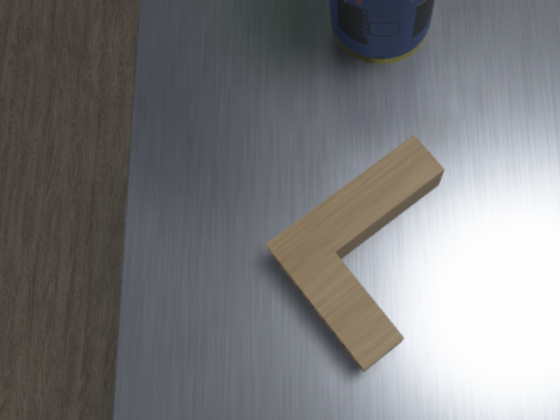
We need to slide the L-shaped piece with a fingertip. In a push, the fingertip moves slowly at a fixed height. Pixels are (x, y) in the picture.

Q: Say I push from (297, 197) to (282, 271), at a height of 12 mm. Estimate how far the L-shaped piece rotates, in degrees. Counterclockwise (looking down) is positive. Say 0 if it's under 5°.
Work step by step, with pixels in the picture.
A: In the picture, it goes mostly down.
The center of mass is at (354, 248).
The push's line passes left of the center of mass.
Pushing down, left of the center of mass, turns it counterclockwise.
Answer: 17
